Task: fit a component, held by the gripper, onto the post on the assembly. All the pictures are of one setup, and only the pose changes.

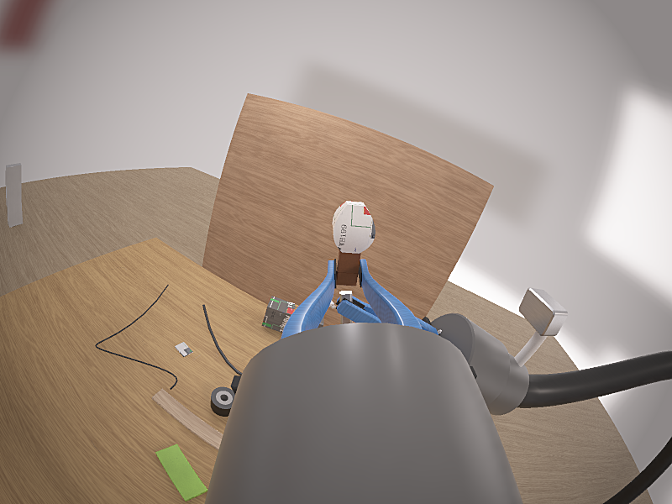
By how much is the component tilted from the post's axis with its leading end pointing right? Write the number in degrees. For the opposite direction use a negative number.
-7

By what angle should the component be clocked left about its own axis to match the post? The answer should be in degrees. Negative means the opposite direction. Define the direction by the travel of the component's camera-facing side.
0
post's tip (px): (345, 292)
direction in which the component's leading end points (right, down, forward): [-0.09, 0.91, 0.41]
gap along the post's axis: 1.11 cm

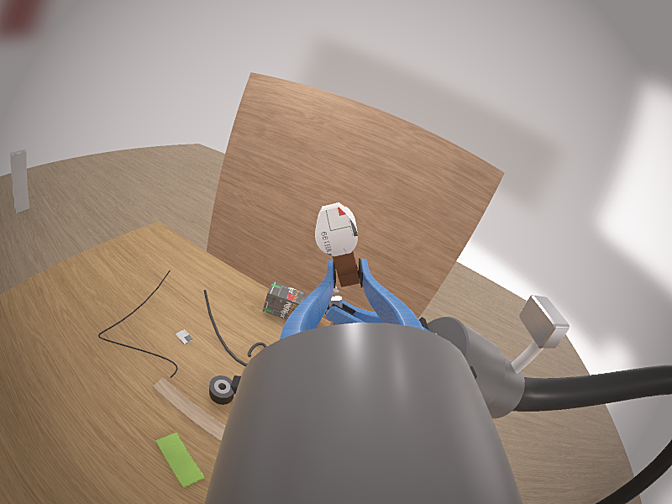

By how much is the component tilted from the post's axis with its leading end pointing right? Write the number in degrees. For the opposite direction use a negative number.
+12

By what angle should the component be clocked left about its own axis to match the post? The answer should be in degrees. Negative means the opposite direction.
0
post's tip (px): (335, 298)
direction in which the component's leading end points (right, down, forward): [0.24, 0.86, 0.44]
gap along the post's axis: 1.02 cm

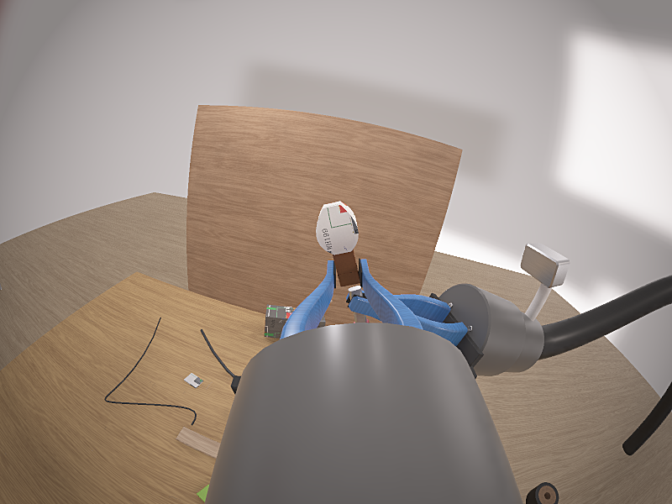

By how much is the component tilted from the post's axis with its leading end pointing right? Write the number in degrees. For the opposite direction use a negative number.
+2

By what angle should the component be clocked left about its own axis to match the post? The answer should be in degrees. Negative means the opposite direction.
-12
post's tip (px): (354, 288)
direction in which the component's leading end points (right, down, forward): [0.23, 0.89, 0.39]
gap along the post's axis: 0.50 cm

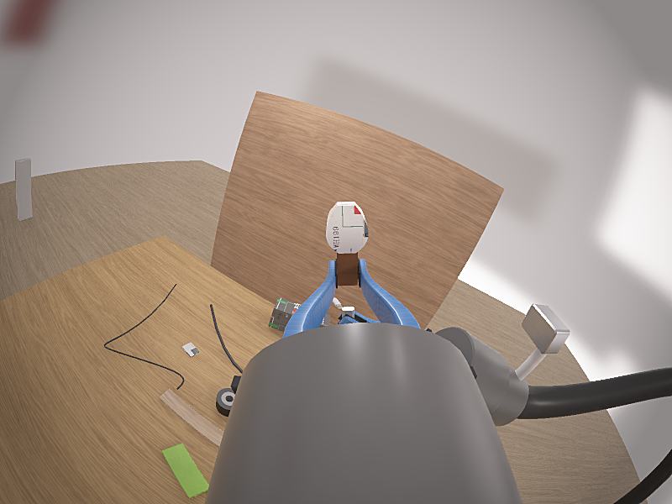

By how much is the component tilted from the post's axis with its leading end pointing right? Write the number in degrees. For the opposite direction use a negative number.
0

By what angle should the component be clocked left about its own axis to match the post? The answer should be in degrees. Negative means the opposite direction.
0
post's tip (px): (348, 308)
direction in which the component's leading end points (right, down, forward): [0.04, 0.90, 0.43]
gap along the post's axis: 2.19 cm

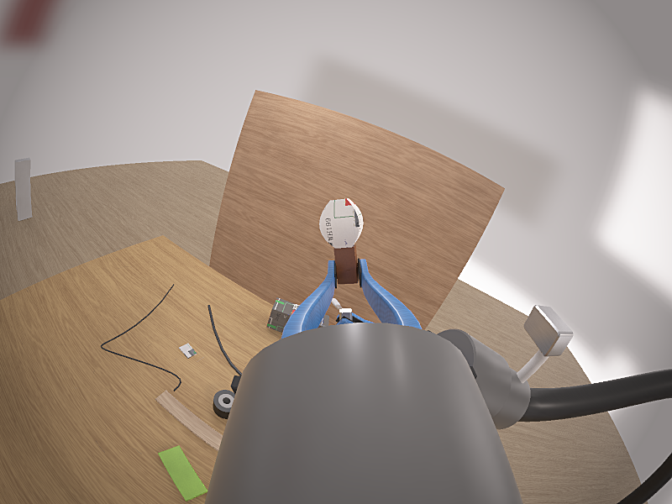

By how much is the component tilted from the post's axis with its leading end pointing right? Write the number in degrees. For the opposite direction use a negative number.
+5

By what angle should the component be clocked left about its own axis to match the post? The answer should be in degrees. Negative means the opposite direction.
-11
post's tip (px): (345, 310)
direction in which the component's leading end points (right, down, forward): [0.11, 0.98, 0.18]
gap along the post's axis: 2.11 cm

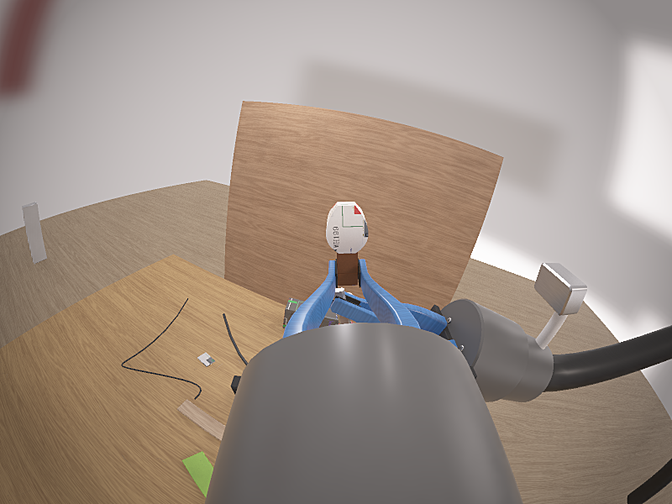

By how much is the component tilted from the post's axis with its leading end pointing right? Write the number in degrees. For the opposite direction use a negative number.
-9

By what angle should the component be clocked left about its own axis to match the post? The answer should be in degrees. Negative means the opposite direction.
0
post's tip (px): (337, 290)
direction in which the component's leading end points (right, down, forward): [0.04, 0.90, 0.43]
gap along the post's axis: 0.49 cm
